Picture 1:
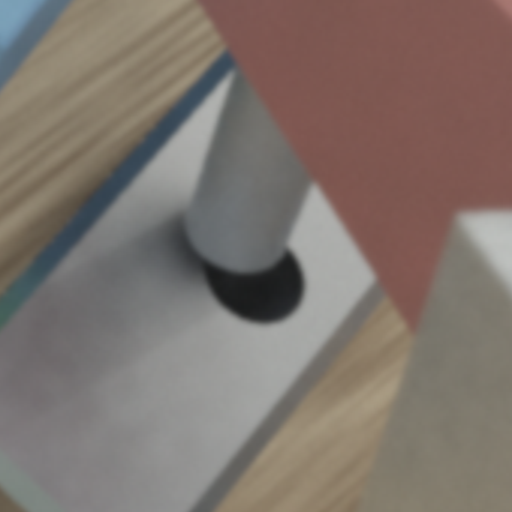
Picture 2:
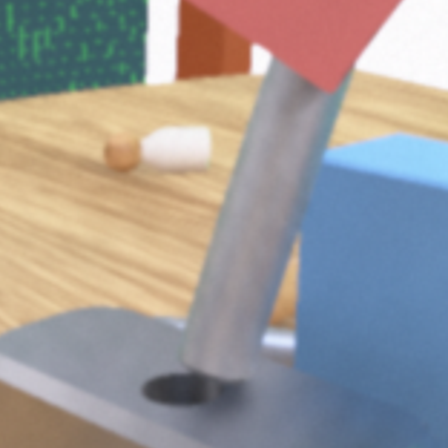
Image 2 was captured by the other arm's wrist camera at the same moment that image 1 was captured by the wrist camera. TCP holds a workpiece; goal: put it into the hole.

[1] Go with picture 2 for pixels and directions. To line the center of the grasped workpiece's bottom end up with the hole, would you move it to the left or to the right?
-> Left
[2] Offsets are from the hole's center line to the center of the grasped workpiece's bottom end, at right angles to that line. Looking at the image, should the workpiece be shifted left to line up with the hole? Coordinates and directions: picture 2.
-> Yes
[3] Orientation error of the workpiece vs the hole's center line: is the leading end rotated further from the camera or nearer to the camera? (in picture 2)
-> Nearer
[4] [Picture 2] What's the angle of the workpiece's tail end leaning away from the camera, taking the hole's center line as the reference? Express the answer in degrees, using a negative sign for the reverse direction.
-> 5
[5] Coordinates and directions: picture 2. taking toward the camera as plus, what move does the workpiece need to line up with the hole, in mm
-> +1.7 mm
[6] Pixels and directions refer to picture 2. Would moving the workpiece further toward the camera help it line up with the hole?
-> Yes
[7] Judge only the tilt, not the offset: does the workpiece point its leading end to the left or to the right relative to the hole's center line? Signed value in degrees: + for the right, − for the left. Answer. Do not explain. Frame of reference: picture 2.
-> -16
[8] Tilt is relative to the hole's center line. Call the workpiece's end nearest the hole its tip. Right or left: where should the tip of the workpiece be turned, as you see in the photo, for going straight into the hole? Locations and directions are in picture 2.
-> right
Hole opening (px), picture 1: (254, 275)
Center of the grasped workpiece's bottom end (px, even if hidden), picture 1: (233, 235)
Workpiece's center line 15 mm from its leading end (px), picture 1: (268, 143)
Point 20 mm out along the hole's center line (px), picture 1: (344, 212)
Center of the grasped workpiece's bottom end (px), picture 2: (212, 371)
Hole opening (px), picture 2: (181, 389)
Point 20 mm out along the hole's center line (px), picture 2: (183, 213)
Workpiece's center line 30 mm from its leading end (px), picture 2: (295, 112)
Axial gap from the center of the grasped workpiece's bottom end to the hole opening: 1.4 mm
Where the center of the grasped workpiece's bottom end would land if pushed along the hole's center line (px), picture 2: (212, 382)
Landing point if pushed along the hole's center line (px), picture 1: (228, 239)
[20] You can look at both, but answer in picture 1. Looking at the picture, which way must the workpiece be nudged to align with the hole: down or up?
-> Down
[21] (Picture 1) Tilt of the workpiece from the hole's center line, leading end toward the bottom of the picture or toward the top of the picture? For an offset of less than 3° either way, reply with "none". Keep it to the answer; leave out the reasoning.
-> Down
